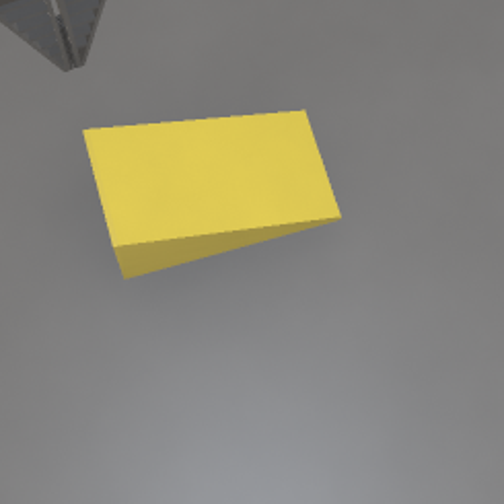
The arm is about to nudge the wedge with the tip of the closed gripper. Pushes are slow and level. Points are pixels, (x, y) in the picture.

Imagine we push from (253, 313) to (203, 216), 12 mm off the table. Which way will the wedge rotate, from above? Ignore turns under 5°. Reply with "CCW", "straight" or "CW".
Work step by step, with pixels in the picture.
In the picture, it goes mostly up.
The center of mass is at (185, 190).
The push's line passes through the center of mass.
Pushing up, through the center of mass, slides it with almost no turn.
Answer: straight
